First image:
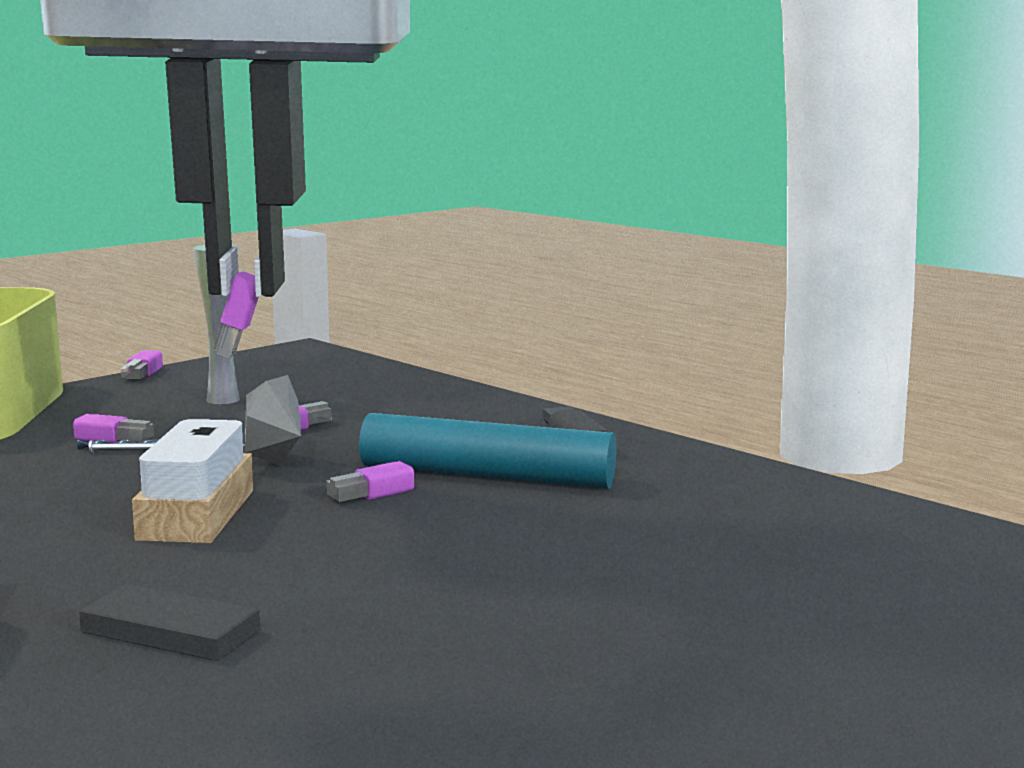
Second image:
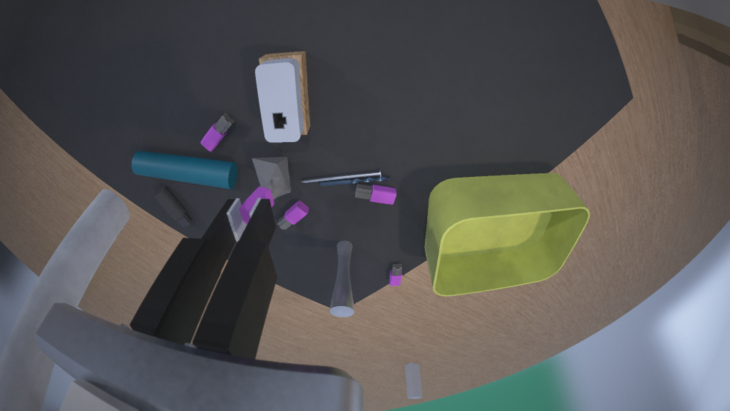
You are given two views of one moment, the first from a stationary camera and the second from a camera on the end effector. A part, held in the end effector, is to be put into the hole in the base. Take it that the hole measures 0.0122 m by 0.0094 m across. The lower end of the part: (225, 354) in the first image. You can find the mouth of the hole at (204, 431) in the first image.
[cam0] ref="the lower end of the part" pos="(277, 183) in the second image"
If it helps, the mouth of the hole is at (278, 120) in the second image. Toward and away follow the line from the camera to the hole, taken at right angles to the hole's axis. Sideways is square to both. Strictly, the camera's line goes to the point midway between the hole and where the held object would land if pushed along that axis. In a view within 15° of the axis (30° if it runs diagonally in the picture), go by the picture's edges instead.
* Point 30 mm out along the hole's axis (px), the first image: (201, 364)
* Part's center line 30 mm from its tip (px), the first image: (244, 293)
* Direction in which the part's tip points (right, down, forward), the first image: [-0.34, 0.91, 0.24]
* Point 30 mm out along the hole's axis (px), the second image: (267, 139)
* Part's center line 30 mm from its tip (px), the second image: (254, 209)
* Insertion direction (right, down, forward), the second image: [-0.01, -0.65, 0.76]
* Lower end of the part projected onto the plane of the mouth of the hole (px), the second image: (285, 164)
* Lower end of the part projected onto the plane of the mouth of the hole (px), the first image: (228, 408)

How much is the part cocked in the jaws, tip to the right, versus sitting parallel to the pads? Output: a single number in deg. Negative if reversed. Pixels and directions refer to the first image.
-19

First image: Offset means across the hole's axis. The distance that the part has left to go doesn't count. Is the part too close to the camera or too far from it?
Too far

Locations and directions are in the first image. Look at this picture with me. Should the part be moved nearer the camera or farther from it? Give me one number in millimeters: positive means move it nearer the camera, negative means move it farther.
+36.1 mm

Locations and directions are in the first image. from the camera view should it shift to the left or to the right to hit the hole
to the left

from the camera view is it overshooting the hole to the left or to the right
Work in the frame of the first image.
to the right

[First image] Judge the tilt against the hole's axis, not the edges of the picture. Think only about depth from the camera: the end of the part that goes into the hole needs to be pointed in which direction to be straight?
Toward the camera

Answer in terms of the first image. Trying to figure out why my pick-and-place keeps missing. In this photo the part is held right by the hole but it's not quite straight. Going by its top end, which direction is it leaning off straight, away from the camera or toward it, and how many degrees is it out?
Toward the camera, 5°

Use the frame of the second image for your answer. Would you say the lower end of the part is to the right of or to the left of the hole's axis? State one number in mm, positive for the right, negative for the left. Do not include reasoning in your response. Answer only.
19.9

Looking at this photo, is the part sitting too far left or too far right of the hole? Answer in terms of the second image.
It's sitting too far right.
